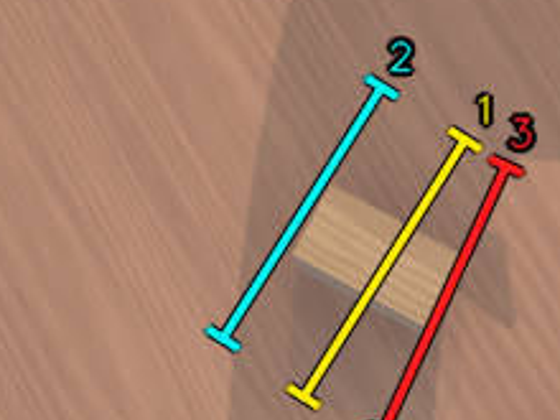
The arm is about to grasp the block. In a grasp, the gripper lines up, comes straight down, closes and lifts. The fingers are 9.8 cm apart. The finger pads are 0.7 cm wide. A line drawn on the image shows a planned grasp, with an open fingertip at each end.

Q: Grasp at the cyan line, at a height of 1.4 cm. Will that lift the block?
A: No
